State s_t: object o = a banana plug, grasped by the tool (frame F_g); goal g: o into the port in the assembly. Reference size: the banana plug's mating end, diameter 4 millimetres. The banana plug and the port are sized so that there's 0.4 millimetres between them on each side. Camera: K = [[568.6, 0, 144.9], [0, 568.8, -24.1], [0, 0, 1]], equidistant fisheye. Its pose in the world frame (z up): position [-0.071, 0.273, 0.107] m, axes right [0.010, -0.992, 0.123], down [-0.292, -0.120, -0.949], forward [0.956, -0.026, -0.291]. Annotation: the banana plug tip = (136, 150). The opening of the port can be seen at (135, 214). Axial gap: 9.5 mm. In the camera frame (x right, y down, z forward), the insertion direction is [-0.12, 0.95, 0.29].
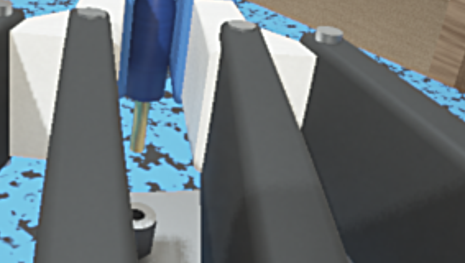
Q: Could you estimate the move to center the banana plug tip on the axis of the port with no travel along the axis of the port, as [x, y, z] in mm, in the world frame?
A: [-15.1, -1.3, 0.0]
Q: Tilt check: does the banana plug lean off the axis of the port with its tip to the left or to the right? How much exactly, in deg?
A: right, 1 degree
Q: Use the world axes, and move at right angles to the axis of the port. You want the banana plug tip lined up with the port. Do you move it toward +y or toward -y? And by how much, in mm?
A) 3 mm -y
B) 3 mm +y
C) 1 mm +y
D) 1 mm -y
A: D
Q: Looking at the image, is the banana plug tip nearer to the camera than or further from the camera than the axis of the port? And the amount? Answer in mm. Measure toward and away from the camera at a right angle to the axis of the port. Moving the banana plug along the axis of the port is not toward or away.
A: further, 15 mm
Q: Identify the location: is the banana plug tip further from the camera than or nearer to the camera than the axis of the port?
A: further
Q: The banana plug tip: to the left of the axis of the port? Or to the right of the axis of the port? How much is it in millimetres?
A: left, 2 mm
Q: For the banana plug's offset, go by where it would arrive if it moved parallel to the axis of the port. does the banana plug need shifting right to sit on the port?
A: yes
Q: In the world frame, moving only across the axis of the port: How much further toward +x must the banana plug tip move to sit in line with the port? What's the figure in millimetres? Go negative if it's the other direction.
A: -15
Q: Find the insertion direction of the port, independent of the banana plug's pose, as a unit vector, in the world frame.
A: [0.00, 0.00, -1.00]
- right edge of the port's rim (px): (145, 216)
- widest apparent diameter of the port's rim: 19 px
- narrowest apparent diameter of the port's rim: 12 px
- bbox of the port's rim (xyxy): [126, 208, 145, 221]
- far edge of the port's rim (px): (136, 208)
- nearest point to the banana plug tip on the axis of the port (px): (140, 185)
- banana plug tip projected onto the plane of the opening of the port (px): (132, 178)
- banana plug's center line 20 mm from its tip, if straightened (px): (145, 84)
